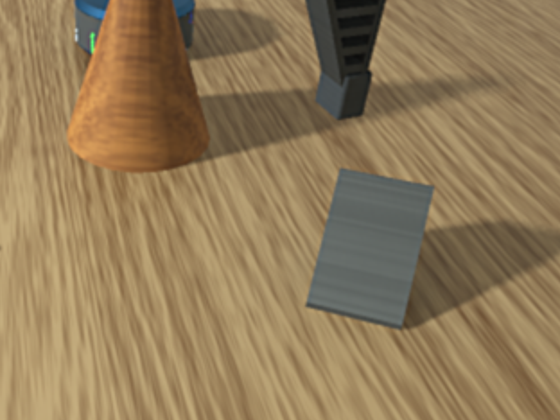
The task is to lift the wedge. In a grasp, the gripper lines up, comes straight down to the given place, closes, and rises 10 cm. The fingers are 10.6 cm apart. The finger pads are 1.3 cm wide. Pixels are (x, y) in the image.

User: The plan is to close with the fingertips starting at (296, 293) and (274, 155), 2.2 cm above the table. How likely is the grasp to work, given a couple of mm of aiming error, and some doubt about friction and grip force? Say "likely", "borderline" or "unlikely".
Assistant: unlikely
